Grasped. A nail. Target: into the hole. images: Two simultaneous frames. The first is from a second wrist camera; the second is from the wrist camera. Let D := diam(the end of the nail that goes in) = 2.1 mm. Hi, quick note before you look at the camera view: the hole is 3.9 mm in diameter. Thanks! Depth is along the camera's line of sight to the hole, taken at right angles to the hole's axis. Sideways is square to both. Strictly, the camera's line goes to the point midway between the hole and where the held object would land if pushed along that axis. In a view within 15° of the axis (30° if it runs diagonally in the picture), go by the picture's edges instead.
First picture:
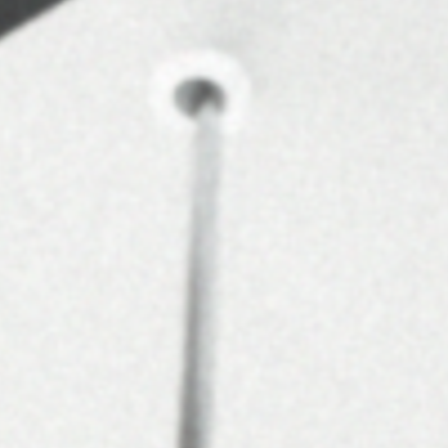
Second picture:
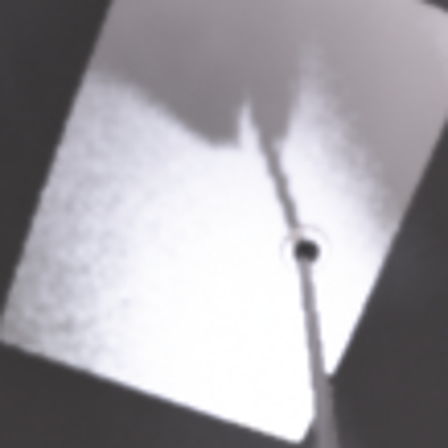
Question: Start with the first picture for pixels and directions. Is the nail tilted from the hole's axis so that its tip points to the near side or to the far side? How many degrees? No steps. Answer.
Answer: Far side, 5 deg
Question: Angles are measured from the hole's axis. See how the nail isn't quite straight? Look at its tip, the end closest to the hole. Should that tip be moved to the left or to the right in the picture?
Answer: Right
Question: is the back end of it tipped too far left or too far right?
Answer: right
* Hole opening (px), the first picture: (200, 99)
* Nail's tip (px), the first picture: (208, 99)
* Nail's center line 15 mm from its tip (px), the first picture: (202, 251)
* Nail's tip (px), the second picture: (303, 256)
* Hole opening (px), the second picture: (306, 252)
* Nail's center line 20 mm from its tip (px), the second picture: (313, 335)
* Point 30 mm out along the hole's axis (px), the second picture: (347, 349)
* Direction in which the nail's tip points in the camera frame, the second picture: [0.00, -0.48, 0.88]
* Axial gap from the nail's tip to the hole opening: 0.2 mm
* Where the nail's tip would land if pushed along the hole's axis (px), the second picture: (303, 256)
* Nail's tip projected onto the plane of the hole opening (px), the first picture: (209, 97)
